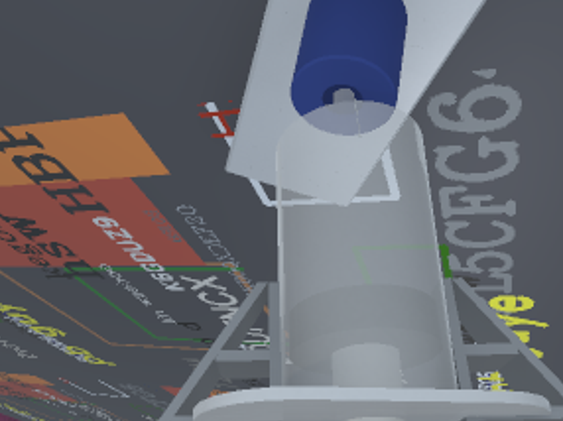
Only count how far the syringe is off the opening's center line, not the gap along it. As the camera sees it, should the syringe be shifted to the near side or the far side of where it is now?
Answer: the far side
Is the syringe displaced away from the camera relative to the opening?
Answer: No
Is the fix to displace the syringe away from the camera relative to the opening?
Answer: Yes
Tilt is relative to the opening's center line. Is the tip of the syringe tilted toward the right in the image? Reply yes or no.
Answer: no
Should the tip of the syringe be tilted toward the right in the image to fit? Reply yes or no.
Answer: yes
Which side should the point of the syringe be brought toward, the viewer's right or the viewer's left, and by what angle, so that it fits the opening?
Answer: The viewer's right, 12°
